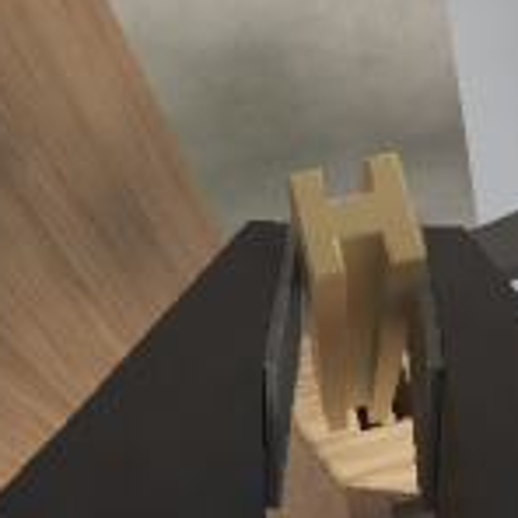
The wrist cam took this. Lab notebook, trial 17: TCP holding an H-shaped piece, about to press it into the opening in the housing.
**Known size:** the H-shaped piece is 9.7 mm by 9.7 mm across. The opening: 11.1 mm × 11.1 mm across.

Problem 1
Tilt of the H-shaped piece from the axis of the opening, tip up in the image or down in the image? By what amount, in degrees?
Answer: 5.2° down
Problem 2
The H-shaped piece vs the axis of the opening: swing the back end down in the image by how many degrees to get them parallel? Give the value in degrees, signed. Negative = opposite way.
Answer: 5.2
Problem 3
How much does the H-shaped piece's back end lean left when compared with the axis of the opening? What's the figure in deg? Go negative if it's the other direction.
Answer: 1.2
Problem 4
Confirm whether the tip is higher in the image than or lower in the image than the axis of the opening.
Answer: lower
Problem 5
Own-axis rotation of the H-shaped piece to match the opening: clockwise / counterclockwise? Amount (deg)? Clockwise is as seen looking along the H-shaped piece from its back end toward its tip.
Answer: 1.7° counterclockwise
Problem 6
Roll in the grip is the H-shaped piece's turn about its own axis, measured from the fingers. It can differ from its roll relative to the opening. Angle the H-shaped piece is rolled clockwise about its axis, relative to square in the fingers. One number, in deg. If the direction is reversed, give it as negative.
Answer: -15.2
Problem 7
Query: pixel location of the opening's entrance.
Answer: (381, 395)
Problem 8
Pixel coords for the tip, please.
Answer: (351, 397)
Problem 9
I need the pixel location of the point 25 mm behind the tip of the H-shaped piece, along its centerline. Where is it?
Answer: (352, 364)
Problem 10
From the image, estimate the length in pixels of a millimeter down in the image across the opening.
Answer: 5.3
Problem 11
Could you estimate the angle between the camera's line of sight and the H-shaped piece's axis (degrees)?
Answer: 10.3
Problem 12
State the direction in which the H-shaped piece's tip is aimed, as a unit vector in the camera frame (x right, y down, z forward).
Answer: [-0.05, 0.42, 0.91]
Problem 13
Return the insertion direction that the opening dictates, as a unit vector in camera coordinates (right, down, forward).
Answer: [-0.07, 0.34, 0.94]
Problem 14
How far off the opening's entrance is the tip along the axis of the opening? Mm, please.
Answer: Hard to tell from nearly end-on: probably 16 to 36 mm. A side view would settle it.
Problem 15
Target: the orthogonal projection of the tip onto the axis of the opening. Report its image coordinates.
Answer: (390, 378)
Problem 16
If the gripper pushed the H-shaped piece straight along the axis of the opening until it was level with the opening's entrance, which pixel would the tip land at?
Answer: (347, 411)
